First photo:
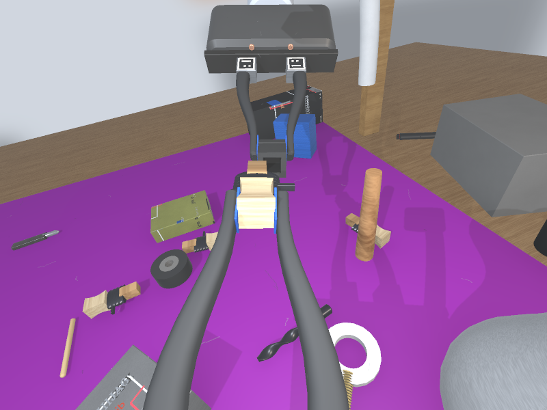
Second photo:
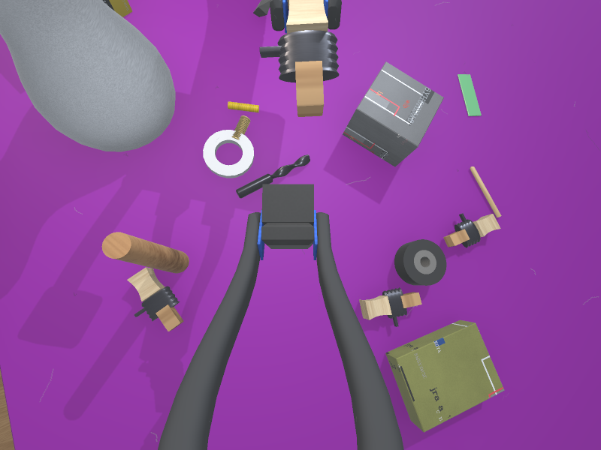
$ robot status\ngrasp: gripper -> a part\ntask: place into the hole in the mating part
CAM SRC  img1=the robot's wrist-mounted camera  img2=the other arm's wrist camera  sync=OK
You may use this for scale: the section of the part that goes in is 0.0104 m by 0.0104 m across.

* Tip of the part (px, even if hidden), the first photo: [257, 168]
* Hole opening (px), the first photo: [272, 165]
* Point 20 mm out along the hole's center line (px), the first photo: [272, 180]
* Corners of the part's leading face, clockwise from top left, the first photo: [248, 160], [265, 160], [265, 176], [249, 176]
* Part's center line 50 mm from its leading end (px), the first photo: [256, 213]
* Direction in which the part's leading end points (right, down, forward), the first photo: [-0.05, -0.50, 0.87]
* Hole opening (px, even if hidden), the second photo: [289, 191]
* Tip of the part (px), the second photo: [310, 111]
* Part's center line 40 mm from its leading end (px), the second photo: [306, 14]
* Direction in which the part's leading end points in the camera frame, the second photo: [0.04, 1.00, -0.04]
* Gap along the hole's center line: 28.9 mm
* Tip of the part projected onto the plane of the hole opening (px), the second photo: [310, 180]
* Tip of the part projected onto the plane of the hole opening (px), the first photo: [259, 147]
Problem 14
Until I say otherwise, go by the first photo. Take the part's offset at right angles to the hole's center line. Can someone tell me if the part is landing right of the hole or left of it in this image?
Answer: It's landing left of it.
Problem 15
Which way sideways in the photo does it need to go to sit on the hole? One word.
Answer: right
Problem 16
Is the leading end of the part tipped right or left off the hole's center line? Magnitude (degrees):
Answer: Left, 2 deg
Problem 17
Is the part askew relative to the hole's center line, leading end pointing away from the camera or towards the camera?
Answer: Away
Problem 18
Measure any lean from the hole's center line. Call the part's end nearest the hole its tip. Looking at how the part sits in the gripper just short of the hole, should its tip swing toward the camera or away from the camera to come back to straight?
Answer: Its tip should swing 8° toward the camera.
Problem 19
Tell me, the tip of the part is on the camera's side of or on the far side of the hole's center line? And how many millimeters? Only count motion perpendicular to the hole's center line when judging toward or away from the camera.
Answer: Camera's side, 13.4 mm
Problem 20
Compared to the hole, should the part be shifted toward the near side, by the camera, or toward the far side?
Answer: Toward the far side, 13.4 mm.
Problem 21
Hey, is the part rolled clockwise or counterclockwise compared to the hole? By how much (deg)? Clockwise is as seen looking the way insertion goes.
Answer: Clockwise, 2 deg
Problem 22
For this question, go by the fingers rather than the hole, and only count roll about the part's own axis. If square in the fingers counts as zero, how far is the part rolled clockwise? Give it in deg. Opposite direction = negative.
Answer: 0
